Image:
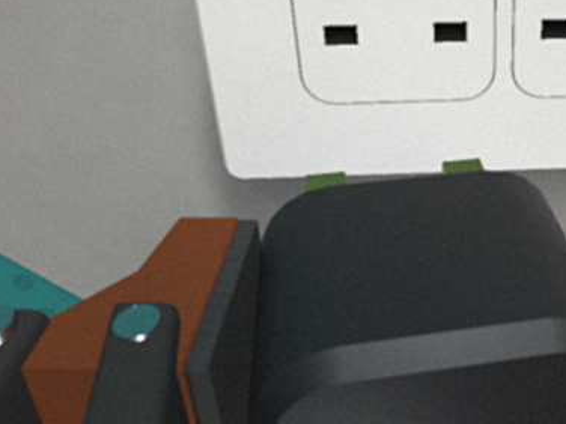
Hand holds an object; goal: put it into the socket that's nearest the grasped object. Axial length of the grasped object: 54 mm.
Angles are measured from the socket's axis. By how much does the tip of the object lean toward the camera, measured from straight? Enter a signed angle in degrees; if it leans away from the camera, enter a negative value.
-7°
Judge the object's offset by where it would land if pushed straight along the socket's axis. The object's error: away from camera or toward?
Away from the camera.
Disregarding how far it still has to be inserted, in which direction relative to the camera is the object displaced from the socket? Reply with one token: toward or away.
away
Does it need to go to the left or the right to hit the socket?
left
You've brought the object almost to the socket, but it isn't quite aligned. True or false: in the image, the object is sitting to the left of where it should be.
False
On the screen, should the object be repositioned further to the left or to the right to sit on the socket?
It should be repositioned further to the left.
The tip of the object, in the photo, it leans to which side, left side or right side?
left
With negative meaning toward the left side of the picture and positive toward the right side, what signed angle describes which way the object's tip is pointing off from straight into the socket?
-8°
